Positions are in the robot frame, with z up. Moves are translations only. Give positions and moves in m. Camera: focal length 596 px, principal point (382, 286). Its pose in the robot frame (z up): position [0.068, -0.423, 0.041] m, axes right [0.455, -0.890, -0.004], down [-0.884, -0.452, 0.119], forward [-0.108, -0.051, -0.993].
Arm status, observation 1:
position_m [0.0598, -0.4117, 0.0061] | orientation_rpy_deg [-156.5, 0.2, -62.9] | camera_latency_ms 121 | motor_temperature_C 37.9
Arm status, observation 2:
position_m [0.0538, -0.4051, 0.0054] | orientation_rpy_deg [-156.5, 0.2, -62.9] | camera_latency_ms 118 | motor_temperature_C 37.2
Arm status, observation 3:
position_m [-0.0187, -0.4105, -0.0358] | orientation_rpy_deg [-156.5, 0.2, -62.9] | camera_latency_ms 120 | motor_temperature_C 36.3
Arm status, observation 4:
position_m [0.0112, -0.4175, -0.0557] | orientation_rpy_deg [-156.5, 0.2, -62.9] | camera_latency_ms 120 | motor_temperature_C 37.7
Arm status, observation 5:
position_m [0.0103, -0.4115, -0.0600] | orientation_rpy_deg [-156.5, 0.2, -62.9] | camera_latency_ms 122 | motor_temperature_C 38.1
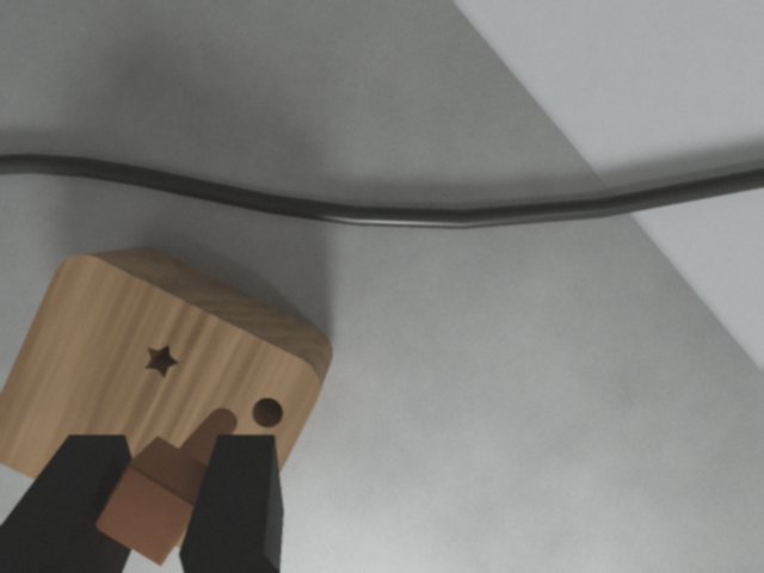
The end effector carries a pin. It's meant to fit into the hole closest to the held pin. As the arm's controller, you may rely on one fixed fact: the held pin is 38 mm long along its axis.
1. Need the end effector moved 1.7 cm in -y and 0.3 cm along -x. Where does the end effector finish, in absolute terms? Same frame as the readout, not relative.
[0.0073, -0.4285, -0.0600]

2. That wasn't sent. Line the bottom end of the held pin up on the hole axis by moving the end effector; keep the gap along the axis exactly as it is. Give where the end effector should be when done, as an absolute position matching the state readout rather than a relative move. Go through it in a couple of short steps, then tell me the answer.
Now at [0.0103, -0.4115, -0.0600]
Move by [-0.0042, -0.0070, 0.0000]
x: 0.0103 - 0.0042 = 0.0061
y: -0.4115 - 0.0070 = -0.4185
z: -0.0600 + 0.0000 = -0.0600
So: [0.0061, -0.4185, -0.0600]

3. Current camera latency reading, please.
122 ms
